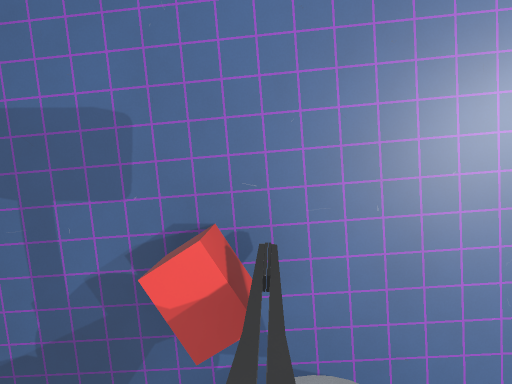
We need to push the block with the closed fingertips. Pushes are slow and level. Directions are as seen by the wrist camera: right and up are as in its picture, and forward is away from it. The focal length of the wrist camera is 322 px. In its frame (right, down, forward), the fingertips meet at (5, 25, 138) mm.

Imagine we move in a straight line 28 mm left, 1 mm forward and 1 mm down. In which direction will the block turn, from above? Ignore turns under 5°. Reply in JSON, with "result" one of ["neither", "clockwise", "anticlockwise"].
{"result": "anticlockwise"}

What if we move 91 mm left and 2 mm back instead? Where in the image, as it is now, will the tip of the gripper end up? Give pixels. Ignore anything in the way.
(52, 251)
